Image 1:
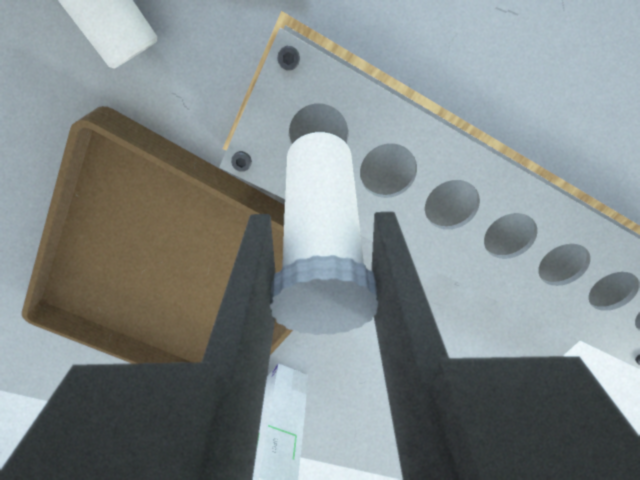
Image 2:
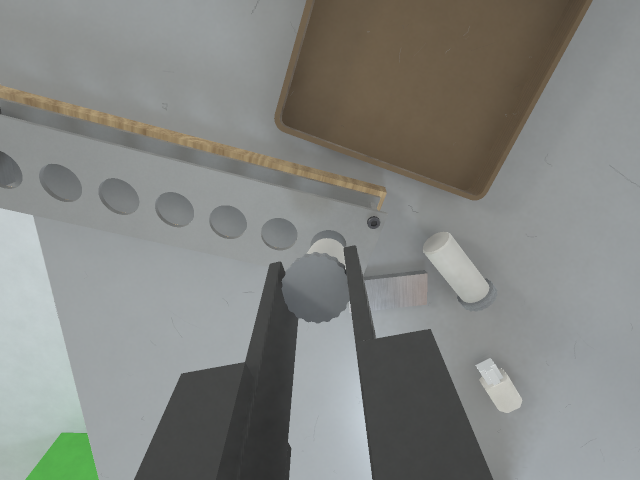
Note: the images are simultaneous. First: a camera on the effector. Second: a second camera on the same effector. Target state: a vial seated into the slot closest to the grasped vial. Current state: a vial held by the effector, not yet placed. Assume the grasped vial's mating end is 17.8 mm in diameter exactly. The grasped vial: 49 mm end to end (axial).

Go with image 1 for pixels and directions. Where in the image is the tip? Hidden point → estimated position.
[319, 157]
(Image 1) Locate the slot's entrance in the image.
[318, 134]
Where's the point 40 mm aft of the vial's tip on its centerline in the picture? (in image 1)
[323, 274]
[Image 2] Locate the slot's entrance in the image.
[328, 246]
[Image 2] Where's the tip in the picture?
[327, 256]
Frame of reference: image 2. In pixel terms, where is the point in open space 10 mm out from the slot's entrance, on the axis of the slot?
[328, 256]
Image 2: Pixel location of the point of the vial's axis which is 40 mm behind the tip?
[318, 282]
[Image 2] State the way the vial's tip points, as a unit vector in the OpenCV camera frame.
[0.10, -0.16, 0.98]
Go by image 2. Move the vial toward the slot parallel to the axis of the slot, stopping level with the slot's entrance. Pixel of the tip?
[326, 241]
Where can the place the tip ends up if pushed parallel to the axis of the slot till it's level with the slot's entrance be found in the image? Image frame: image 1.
[319, 142]
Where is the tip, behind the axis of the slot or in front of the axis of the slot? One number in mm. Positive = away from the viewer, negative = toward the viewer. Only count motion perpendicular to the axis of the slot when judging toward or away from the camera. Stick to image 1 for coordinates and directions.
3
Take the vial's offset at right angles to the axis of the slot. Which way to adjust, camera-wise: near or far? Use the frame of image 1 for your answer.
Near.
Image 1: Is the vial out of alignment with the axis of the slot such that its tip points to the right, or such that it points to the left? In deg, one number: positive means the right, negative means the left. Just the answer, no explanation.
-1
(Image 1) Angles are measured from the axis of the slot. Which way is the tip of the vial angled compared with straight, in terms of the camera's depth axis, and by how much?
Toward the camera, 20°
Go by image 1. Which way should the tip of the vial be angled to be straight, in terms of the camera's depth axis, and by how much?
Away from the camera, 20°
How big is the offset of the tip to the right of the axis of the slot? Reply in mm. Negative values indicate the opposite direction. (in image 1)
0
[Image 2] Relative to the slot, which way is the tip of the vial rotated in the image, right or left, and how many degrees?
Right, 5 degrees
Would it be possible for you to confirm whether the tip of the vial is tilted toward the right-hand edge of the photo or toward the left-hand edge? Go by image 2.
It is tilted toward the right-hand edge.
